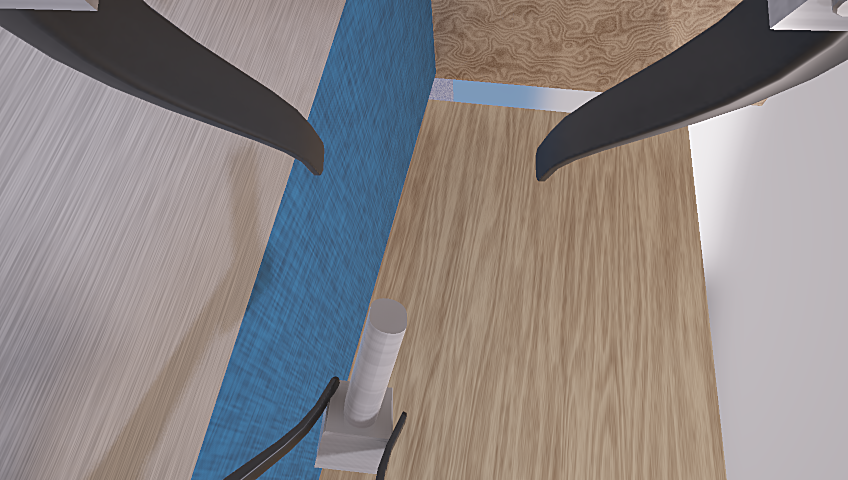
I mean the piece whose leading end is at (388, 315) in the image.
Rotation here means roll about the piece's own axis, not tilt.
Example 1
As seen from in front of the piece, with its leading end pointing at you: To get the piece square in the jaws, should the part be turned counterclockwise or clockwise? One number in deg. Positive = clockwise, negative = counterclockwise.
24
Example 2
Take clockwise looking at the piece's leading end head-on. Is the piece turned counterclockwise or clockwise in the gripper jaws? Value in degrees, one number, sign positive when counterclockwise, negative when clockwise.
24
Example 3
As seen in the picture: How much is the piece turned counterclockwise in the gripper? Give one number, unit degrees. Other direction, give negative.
24
